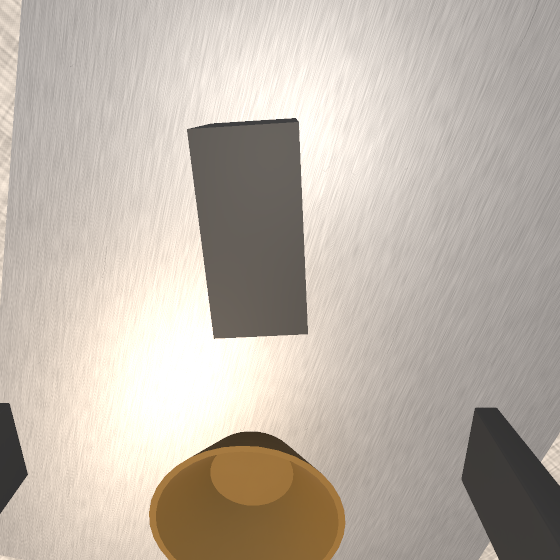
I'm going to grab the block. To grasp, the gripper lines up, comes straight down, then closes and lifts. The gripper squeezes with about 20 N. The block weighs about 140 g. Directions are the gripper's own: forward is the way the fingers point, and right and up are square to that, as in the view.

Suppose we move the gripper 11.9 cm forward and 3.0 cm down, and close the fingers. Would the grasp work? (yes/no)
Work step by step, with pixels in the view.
Open fingertips: (161, 324) and (370, 326)
Their height above the table: 0.5 cm
Way in: clear.
Between the pads: nothing. They close 0.7 cm to the side of it.
Answer: no
